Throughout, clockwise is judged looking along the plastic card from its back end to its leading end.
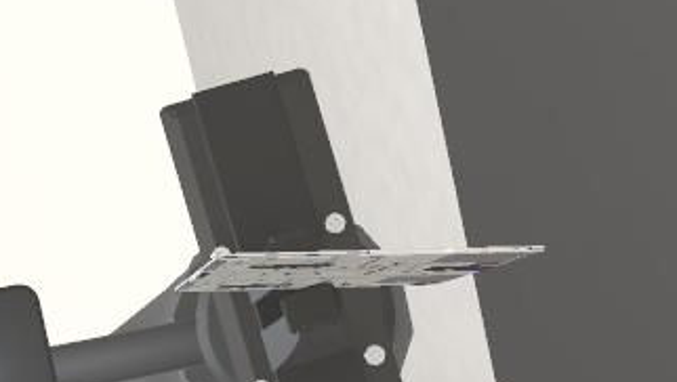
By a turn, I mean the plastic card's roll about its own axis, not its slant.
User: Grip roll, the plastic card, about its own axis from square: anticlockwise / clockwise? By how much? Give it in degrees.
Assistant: 14.5° anticlockwise
